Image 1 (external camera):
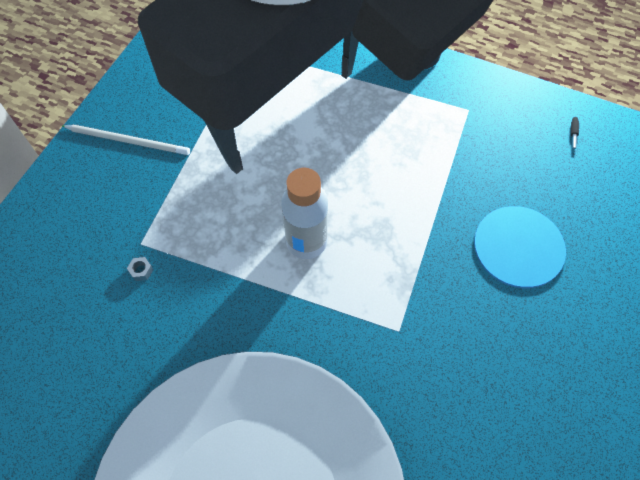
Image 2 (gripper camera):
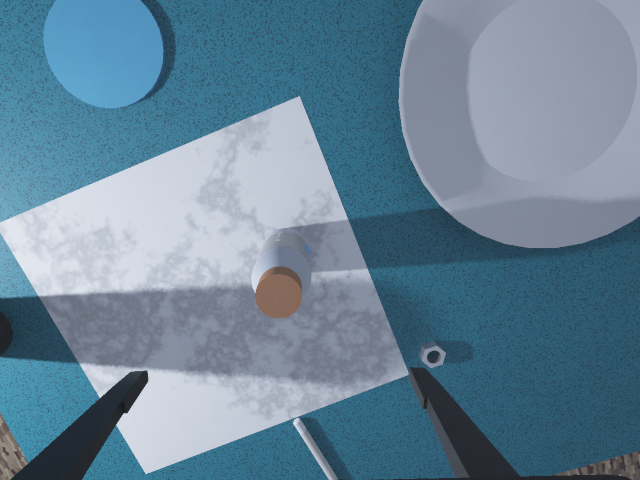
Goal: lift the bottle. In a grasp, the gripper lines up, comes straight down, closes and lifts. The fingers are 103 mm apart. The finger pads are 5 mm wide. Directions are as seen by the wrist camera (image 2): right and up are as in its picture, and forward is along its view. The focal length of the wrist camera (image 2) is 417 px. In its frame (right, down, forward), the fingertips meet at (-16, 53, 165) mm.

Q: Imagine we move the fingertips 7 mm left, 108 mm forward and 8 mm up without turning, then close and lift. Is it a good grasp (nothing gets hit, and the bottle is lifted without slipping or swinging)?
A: No

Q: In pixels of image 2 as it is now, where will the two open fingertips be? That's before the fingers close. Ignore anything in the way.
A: (206, 309) and (363, 308)

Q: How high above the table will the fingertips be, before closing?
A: 84 mm
